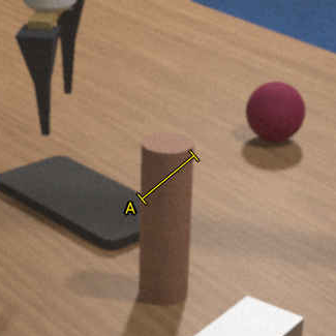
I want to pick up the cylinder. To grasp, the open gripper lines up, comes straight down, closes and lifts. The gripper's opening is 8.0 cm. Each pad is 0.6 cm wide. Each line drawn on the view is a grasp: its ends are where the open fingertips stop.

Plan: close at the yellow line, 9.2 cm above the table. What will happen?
It's held firmly, and lifts cleanly.
